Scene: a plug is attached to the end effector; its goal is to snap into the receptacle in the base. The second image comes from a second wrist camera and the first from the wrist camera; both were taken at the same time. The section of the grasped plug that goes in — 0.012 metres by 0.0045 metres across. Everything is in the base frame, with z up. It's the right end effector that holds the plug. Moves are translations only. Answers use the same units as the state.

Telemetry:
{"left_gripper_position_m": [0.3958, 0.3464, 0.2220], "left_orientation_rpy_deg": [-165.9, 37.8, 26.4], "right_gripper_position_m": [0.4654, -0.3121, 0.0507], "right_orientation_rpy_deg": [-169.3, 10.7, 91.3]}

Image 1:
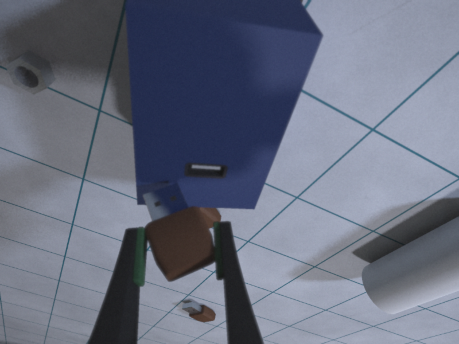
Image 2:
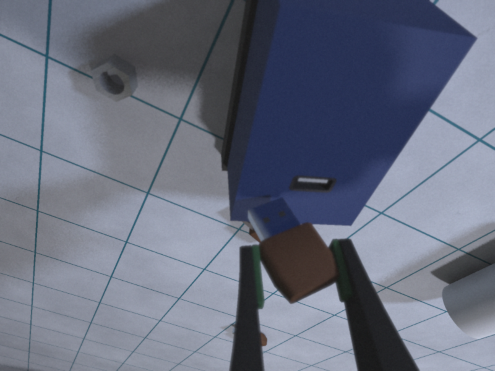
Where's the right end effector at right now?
[0.4654, -0.3121, 0.0507]
